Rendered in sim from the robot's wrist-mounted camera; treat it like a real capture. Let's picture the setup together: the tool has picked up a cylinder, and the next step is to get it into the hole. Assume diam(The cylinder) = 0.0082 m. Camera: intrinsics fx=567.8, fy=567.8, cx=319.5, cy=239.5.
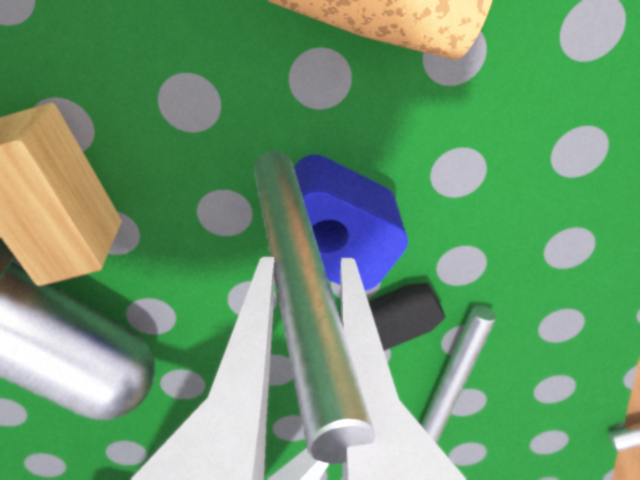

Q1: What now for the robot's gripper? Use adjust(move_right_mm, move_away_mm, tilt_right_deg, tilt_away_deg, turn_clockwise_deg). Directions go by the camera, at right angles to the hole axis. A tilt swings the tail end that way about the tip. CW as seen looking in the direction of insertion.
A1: adjust(11.9, 26.2, -8, -2, 0)

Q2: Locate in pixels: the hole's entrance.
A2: [328, 236]

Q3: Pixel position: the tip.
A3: [273, 167]

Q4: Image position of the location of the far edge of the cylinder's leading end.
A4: [274, 184]

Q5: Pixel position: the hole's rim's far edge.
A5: [328, 252]

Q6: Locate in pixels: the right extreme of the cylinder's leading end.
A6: [292, 165]

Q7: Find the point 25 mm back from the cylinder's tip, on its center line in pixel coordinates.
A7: [290, 237]

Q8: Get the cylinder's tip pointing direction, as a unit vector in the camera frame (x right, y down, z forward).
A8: [-0.19, -0.58, 0.79]

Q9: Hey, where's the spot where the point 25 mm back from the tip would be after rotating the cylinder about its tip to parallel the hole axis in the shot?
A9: [270, 235]

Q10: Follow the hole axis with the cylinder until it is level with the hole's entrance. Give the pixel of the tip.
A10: [274, 143]

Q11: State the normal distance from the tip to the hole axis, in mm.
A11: 28.7 mm
